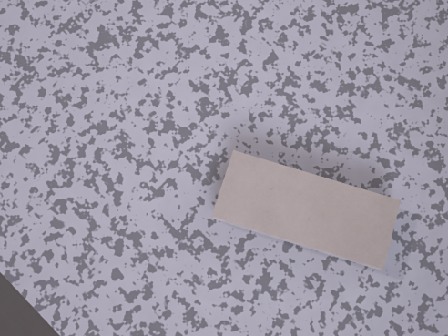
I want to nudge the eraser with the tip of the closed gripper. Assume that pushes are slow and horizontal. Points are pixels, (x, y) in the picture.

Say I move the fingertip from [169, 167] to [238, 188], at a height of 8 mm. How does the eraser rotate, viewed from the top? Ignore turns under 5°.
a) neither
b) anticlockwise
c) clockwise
a
